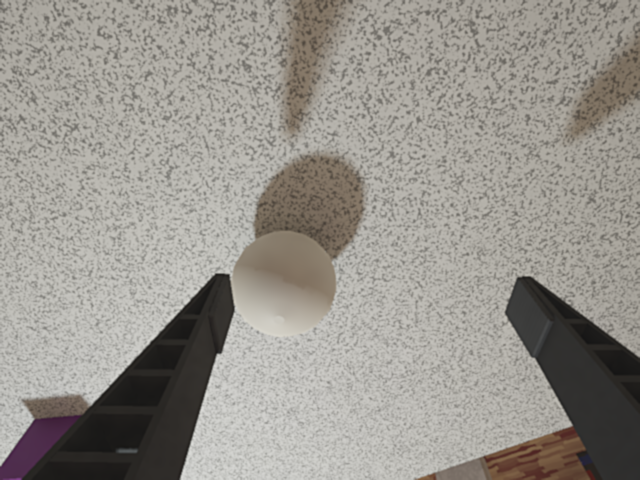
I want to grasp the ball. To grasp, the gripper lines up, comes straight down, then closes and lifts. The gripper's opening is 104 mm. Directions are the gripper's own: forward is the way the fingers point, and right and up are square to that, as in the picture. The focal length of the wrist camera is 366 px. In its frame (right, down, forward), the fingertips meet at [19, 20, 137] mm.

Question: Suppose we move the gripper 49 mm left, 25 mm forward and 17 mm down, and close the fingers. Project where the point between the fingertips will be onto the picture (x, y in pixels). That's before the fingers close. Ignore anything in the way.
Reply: [255, 285]

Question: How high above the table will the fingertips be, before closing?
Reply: 30 mm

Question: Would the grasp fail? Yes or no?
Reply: No

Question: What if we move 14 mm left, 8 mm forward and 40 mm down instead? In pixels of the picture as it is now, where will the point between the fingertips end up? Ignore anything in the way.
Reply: [330, 350]

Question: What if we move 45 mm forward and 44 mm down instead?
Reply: [355, 303]

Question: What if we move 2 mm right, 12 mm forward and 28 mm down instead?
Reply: [367, 324]

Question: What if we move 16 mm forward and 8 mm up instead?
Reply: [368, 253]
